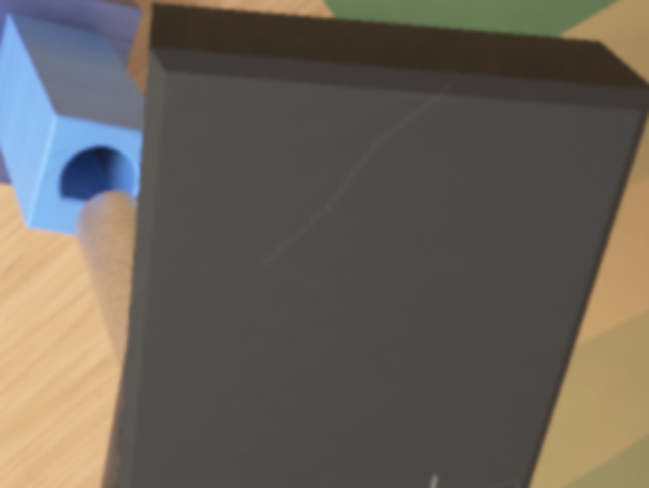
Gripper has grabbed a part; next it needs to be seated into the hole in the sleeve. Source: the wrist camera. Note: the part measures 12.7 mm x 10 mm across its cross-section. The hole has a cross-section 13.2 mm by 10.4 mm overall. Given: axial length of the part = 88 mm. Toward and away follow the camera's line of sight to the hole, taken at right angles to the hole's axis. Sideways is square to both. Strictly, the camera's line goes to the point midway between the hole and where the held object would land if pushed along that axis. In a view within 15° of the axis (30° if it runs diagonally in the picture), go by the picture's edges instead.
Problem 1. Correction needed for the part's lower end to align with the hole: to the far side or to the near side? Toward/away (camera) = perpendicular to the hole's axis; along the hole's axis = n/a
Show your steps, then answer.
Tip at [113, 227], hole at [99, 183]
Gap along the axis ≈ 14.2 mm
Pushed straight in, it lands at [96, 191]
Its miss has a component of 5.8 px to the far side
Scale that way ≈ 5.32 px/mm
Offset = 5.8 / 5.32 = 1.1 mm
Answer: near side
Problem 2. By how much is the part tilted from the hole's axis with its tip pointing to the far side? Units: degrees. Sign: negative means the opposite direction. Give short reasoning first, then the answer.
Tip at [113, 227]
10 mm back along its center line: [125, 255]
If it were straight, that would be at [127, 256]
The difference has a component of 1.3 px to the near side
At about 5.68 px/mm, that's 1.3 / 5.68 = 0.2 mm
Its rear end leans asin(0.2 / 10) = 1° that way, so its tip points to the far side
Answer: 1
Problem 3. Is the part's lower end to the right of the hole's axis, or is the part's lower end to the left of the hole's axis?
left
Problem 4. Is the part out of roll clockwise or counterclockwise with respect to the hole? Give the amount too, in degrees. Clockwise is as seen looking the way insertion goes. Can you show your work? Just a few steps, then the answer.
Across its tip, its midline runs from [74, 228] to [152, 226]
Matched to the hole, that would run from [76, 220] to [151, 234]
So it's rolled about 12° counterclockwise
Answer: counterclockwise, 12 degrees
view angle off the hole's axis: 26 degrees
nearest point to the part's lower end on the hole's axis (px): [116, 219]
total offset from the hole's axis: 1.4 mm
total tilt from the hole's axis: 2 degrees
